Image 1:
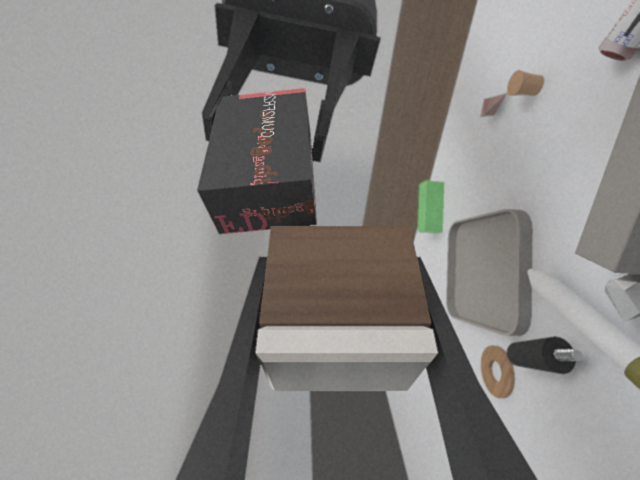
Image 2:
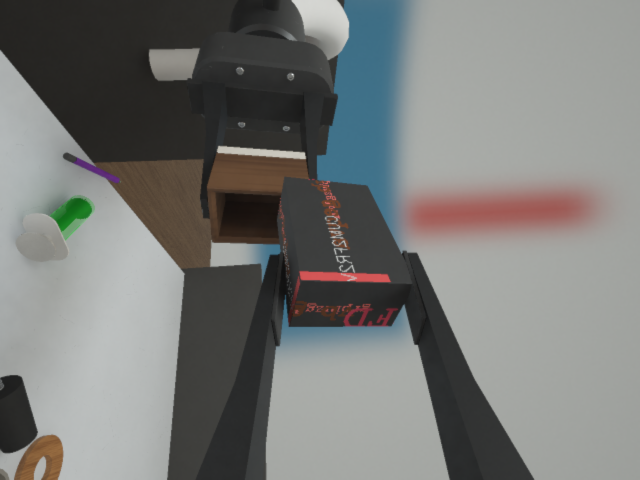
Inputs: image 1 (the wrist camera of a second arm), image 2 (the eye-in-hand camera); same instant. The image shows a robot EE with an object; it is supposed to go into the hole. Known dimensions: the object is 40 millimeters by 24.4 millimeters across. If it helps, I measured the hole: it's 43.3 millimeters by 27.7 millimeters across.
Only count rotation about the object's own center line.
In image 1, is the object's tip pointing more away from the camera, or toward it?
Toward
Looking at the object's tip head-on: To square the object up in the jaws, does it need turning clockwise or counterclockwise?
Clockwise
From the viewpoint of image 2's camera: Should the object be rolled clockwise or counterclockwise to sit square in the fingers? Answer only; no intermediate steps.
Counterclockwise
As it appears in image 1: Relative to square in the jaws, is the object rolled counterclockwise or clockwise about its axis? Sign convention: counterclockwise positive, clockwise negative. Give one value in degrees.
13
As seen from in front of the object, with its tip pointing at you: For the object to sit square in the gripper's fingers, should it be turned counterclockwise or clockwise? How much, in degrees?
13° clockwise
